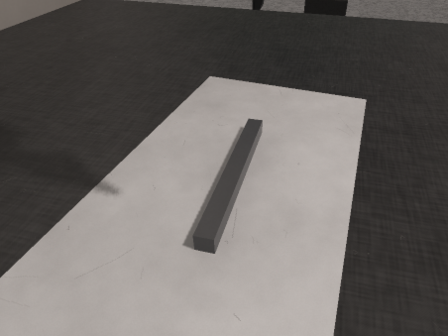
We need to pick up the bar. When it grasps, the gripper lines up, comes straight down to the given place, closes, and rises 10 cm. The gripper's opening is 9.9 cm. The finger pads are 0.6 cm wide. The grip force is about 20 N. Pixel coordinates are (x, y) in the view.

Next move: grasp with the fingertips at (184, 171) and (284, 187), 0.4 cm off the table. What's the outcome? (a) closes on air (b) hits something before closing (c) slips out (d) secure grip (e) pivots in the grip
d
